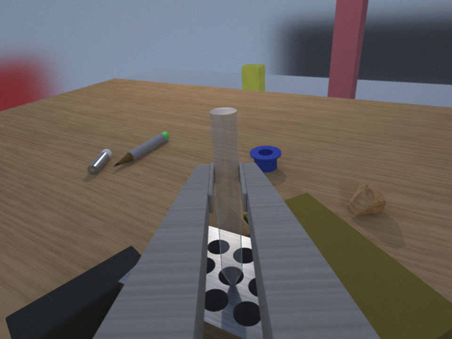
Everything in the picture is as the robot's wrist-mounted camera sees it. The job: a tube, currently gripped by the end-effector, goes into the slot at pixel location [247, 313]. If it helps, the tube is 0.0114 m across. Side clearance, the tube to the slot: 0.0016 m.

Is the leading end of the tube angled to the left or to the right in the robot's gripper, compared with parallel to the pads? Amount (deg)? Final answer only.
0.9° right

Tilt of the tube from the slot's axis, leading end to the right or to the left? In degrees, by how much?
0.9° right

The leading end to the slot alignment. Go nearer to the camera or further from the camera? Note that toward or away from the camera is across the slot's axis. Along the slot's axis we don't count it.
Nearer

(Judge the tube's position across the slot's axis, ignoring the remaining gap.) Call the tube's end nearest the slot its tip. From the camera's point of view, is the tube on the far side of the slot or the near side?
The far side

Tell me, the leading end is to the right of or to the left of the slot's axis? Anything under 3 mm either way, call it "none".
Left
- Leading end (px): (232, 283)
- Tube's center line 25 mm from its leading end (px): (230, 248)
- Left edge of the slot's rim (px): (232, 313)
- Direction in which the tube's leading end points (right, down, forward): [0.05, 0.90, 0.43]
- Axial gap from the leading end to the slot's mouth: 0 mm
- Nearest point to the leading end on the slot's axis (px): (247, 313)
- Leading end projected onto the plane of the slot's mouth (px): (232, 283)
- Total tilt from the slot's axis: 1.0°
